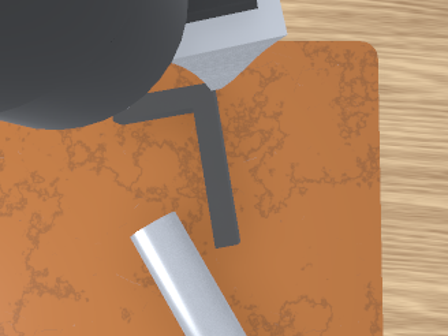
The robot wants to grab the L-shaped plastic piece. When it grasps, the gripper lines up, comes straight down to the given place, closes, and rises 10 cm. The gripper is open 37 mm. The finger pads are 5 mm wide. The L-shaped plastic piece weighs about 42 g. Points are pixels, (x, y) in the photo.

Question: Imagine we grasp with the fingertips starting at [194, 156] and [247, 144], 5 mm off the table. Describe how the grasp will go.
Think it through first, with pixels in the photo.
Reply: Way in: clear.
The fingers overlap it by 14 mm from their tips.
Width at the pads: 14 mm
Once gripped, the pads press on it head-on.
Weight: about 42 g
Center of mass: [195, 145], 12 mm horizontally from the middle of where it's gripped
The pads can hold that.
Answer: It's held firmly, and lifts cleanly.
